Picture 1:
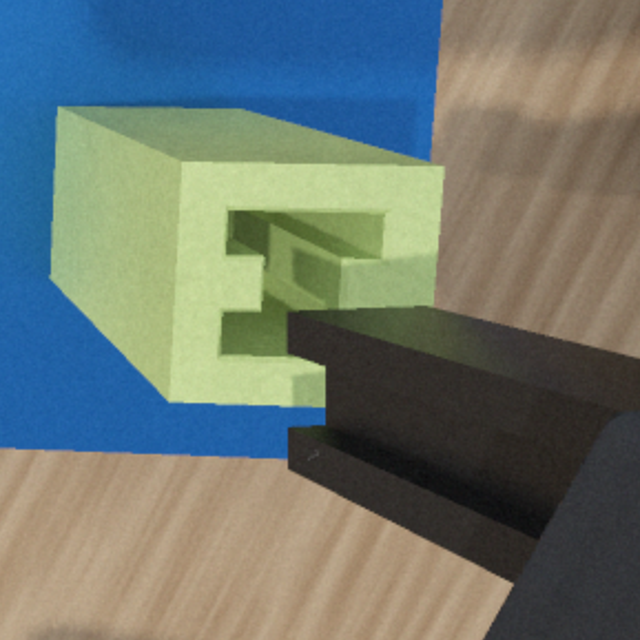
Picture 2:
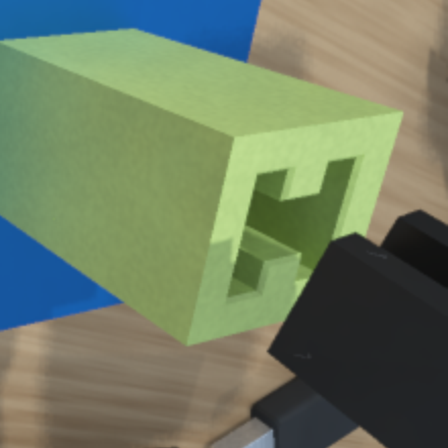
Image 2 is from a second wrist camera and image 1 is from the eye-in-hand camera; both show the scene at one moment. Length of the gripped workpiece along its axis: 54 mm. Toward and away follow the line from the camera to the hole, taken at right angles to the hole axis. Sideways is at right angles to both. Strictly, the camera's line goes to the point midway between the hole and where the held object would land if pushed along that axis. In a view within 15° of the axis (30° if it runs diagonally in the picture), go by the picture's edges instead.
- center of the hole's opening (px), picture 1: [303, 286]
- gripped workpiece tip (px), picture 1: [358, 386]
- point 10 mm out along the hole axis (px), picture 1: [375, 327]
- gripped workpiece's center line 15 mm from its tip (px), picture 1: [551, 457]
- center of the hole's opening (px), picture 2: [294, 229]
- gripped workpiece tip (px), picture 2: [342, 281]
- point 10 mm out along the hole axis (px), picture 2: [398, 279]
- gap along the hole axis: 8.8 mm
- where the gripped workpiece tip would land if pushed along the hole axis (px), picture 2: [254, 236]
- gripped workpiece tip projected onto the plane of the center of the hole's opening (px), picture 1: [297, 345]

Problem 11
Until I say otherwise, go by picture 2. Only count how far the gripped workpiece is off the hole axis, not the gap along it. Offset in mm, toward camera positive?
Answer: 4.6 mm

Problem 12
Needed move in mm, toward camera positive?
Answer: -4.6 mm

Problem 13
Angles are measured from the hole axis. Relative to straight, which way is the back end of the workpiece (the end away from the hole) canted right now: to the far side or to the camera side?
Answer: Far side

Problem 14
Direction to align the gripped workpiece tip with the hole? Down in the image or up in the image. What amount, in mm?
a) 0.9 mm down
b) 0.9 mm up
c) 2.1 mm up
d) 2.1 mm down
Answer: c

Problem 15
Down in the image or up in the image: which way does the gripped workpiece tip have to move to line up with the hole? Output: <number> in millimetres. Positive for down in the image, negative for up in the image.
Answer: -2.1

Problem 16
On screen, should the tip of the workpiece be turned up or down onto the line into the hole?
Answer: down

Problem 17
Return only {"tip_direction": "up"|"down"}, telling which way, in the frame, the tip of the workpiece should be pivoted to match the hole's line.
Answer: {"tip_direction": "down"}

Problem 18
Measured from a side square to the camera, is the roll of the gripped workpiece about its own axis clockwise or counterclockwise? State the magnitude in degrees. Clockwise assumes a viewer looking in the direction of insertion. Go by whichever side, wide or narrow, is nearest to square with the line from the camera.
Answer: counterclockwise, 31°
